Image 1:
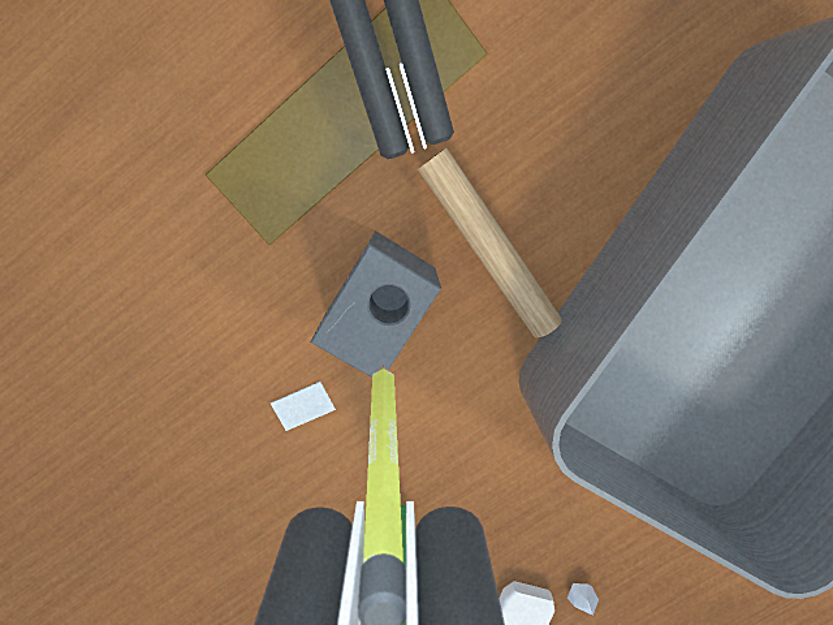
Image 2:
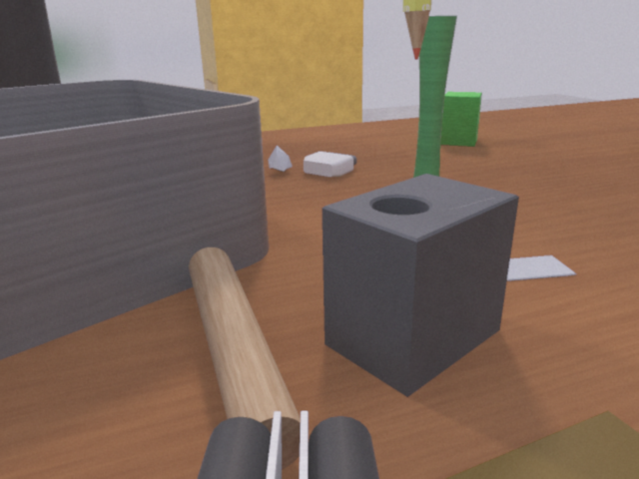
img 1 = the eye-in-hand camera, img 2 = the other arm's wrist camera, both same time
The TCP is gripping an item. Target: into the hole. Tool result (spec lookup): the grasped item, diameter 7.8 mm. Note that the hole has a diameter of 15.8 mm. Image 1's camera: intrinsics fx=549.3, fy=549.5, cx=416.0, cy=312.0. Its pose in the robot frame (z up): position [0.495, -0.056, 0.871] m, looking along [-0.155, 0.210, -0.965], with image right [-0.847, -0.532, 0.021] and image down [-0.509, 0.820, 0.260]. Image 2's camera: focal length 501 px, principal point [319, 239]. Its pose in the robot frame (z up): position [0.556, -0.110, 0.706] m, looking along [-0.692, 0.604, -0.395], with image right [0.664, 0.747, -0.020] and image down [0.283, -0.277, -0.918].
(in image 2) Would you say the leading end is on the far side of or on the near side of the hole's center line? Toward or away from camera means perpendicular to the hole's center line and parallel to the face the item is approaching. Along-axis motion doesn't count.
far side
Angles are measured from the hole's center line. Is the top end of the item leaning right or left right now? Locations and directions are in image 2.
Left
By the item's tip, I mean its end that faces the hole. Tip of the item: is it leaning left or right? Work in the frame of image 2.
Right.
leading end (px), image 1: [383, 366]
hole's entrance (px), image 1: [388, 304]
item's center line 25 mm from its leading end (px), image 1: [383, 397]
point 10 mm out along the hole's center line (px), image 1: [388, 311]
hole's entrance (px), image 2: [400, 204]
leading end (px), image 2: [416, 59]
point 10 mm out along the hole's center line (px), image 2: [402, 168]
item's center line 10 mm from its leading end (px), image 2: [417, 19]
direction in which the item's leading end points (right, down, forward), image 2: [0.05, 0.93, 0.37]
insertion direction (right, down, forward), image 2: [0.02, 0.92, 0.40]
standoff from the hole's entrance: 37.0 mm
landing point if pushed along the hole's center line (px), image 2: [409, 191]
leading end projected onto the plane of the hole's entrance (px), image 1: [386, 333]
